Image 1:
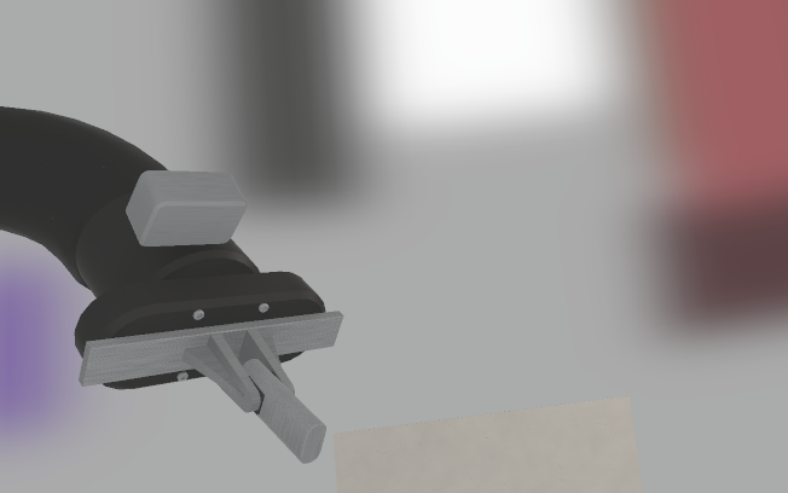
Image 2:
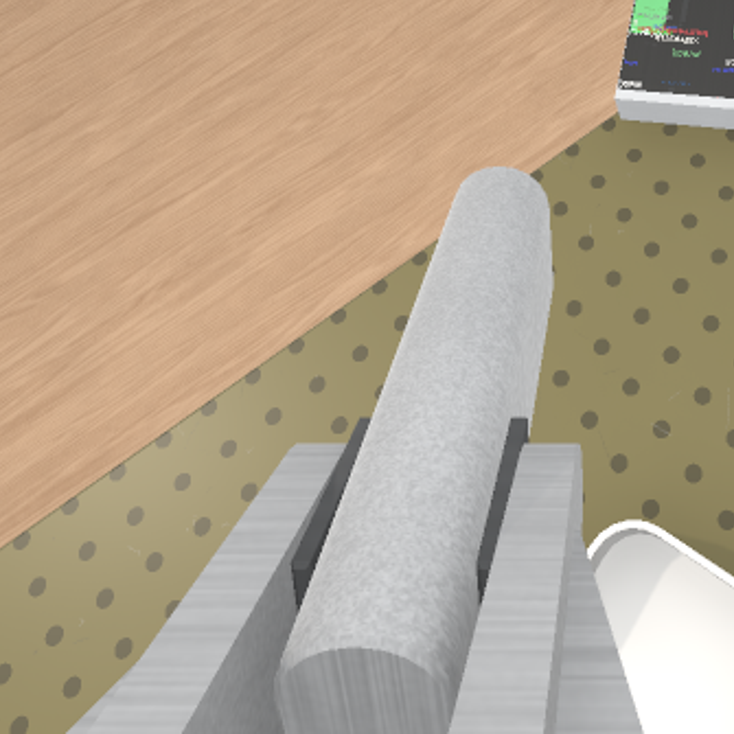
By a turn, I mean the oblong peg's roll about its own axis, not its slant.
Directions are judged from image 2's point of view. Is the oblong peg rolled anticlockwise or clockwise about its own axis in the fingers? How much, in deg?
0 degrees
